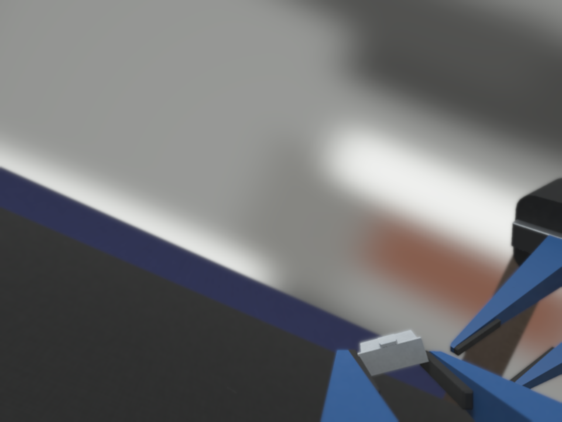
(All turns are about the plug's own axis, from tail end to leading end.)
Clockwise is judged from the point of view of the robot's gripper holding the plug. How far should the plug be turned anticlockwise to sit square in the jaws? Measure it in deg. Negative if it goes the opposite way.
-17
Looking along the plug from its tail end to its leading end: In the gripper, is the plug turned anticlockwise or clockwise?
anticlockwise
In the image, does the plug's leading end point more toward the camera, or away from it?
away
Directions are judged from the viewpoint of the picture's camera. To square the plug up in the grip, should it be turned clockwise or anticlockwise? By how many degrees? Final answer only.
clockwise, 17°
